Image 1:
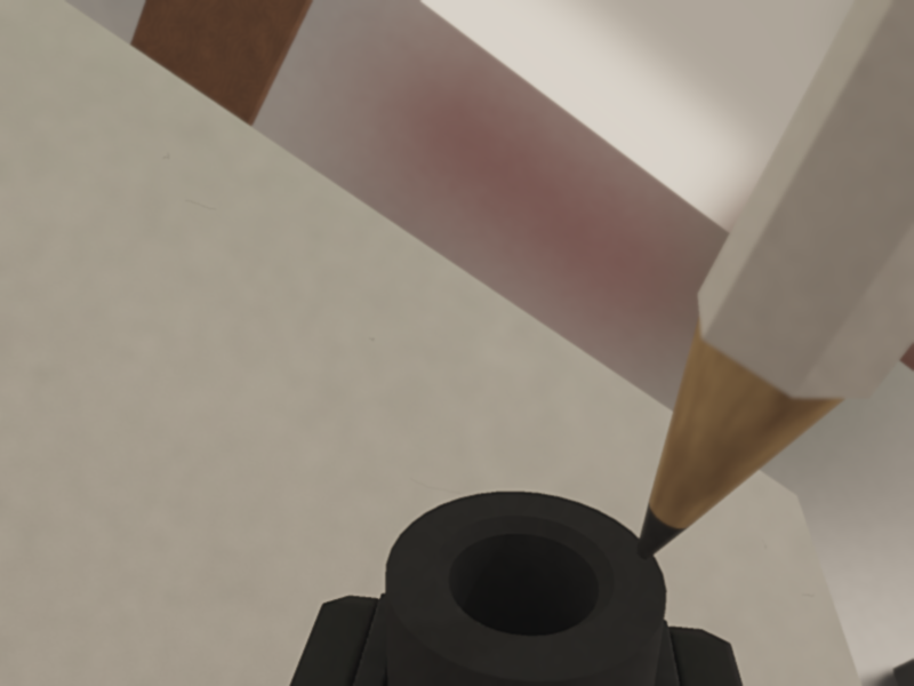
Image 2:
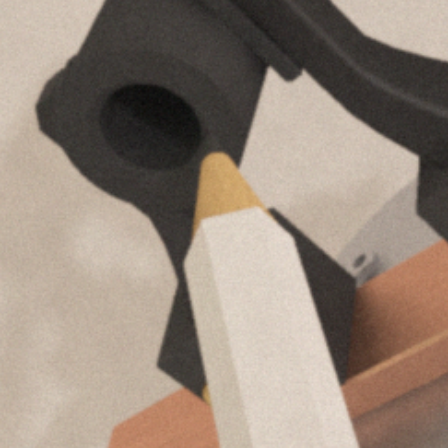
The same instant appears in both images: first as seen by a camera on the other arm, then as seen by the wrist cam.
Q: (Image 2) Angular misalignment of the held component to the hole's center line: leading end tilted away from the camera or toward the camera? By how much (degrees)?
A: Away, 9°

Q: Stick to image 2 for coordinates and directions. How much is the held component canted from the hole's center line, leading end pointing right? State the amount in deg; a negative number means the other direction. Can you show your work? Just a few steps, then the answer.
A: Leading end at (210,140)
30 mm back along its center line: (268,368)
If it were straight, that would be at (131,381)
The difference has a component of 122.2 px right
At about 13.72 px/mm, that's 122.2 / 13.72 = 8.9 mm
Its rear end leans asin(8.9 / 30) = 17° that way, so its leading end points left
Answer: -17

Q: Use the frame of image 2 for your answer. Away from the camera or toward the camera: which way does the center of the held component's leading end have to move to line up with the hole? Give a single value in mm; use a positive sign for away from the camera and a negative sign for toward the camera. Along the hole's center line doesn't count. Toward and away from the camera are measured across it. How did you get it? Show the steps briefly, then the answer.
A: Image 2: leading end at (210,140), hole at (148,134)
Image 1: leading end at (643,553), hole at (523,568)
Let g be the gap along the axis, d the offset away from image 2's camera, and s the offset to the right in image 2
s ≈ 5.6 mm
In image 2 it looks -1.6 mm out along the axis: 0.62 g + 0.78 d - 0.03 s = -1.6
In image 1 it looks 1.6 mm out along the axis: 0.78 g - 0.29 d - 0.56 s = 1.6
Solving: g = 4.2 mm, d = -5.1 mm
Answer: 5.1
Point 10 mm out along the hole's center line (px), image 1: (531,438)
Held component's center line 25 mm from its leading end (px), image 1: (886,174)
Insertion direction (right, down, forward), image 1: [-0.01, 0.93, 0.37]
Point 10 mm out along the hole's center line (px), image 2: (122,198)
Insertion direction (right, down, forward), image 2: [0.14, -0.69, 0.71]
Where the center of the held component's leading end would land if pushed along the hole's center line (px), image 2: (218,114)
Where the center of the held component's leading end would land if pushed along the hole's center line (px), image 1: (636,607)

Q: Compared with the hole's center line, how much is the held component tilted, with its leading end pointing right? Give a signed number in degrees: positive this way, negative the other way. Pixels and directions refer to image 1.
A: -16

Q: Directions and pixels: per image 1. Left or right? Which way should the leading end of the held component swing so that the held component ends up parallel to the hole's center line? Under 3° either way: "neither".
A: Right

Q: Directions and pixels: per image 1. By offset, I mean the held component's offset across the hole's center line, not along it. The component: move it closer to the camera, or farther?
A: Farther

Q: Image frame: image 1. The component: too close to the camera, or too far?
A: Too close
